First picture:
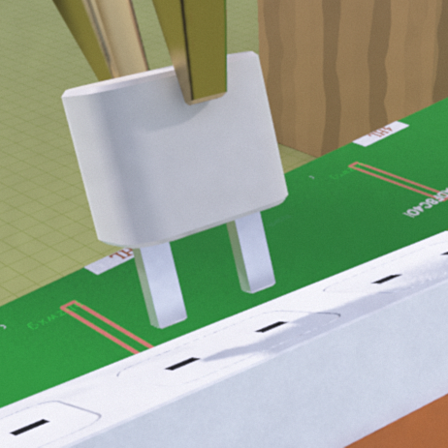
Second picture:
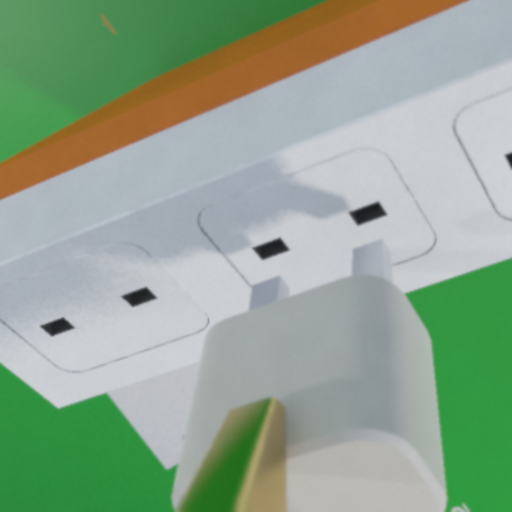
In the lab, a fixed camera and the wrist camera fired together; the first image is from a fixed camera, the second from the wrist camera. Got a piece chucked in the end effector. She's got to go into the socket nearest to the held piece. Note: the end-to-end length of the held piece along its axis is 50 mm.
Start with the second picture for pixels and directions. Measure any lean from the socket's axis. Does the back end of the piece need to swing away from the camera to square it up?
Yes

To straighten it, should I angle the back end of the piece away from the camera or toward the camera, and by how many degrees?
Away from the camera, 6 degrees

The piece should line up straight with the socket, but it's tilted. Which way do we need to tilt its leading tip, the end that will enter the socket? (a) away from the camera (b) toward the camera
b

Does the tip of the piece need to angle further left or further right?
Further left

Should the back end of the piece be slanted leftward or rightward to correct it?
It should be slanted rightward.

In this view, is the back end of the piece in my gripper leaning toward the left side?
Yes

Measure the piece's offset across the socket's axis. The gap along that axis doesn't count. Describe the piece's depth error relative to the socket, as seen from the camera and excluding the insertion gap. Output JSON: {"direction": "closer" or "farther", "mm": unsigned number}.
{"direction": "farther", "mm": 0.9}

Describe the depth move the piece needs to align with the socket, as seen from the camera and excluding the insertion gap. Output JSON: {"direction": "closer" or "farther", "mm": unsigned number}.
{"direction": "closer", "mm": 0.9}
